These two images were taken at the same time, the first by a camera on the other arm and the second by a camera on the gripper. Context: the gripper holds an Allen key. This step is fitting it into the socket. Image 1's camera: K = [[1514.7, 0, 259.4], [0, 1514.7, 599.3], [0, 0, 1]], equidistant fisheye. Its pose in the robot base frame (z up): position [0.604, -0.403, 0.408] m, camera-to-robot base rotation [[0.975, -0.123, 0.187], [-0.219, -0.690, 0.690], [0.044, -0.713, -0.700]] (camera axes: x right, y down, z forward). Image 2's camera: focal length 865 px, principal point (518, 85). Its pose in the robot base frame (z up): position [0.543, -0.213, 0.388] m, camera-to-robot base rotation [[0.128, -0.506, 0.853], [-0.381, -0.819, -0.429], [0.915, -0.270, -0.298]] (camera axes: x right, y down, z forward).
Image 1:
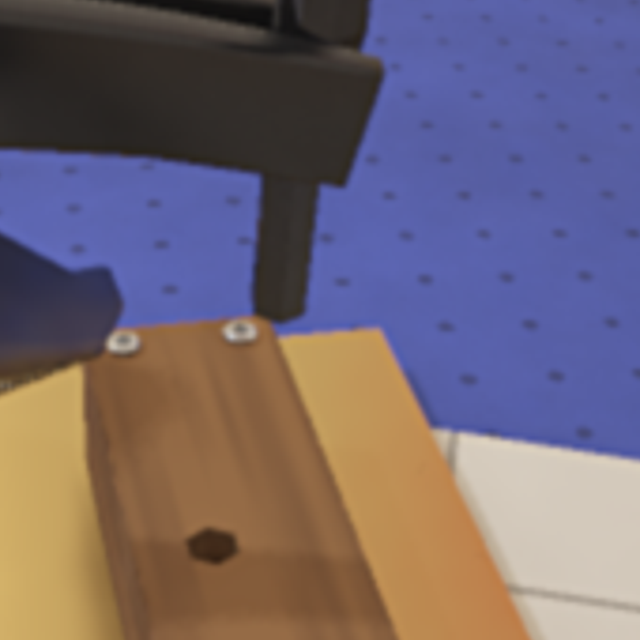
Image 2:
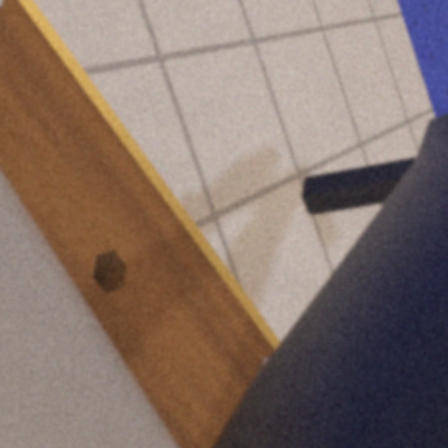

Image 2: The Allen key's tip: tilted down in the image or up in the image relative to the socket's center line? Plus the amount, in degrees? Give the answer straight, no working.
Up, 5°
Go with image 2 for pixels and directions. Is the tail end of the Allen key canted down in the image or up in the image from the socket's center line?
Down
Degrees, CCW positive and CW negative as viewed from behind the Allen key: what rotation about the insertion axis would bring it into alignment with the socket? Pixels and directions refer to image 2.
8°
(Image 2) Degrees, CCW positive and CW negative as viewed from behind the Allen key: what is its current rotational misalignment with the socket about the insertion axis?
-8°
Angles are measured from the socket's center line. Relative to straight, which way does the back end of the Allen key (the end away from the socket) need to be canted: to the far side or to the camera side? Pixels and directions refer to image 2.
Camera side
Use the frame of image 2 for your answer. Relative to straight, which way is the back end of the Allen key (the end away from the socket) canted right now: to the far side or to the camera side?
Far side
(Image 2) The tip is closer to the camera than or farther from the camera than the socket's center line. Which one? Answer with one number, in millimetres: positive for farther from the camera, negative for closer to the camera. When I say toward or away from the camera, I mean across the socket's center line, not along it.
5
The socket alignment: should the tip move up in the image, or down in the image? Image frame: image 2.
Down
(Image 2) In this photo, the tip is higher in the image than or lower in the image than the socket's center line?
Higher
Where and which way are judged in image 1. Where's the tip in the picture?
(277, 308)
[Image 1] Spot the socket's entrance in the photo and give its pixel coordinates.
(212, 545)
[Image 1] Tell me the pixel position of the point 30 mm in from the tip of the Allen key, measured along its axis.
(301, 69)
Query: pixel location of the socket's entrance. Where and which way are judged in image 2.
(110, 271)
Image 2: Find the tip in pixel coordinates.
(310, 196)
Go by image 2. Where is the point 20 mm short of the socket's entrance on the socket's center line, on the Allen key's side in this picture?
(215, 243)
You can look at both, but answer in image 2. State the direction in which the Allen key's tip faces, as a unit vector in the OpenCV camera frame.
[-0.95, 0.19, 0.25]
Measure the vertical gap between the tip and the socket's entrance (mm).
34 mm
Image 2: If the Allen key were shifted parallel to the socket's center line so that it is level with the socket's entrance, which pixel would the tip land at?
(131, 245)
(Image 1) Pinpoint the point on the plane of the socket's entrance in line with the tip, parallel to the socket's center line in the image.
(263, 540)
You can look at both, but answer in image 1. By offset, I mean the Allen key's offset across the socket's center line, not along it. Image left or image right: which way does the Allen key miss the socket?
Image right
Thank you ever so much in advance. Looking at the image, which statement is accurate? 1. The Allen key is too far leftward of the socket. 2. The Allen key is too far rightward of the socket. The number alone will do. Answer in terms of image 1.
2
